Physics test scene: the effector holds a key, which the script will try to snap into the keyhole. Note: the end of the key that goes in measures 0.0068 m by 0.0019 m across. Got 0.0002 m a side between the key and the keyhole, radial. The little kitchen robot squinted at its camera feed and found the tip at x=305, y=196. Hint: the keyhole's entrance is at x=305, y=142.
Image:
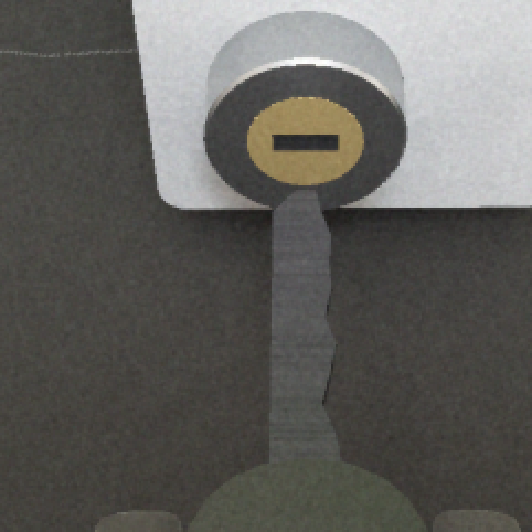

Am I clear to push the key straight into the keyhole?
Yes. It's lined up and straight, so guide it straight in.
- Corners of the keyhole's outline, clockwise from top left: x=271, y=134, x=338, y=134, x=338, y=150, x=272, y=151
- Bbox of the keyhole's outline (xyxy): [271, 134, 338, 151]
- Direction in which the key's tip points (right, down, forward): [0.00, -0.83, 0.57]
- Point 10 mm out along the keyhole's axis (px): x=305, y=209
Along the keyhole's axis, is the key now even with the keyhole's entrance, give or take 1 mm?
No
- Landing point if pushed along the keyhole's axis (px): x=305, y=143
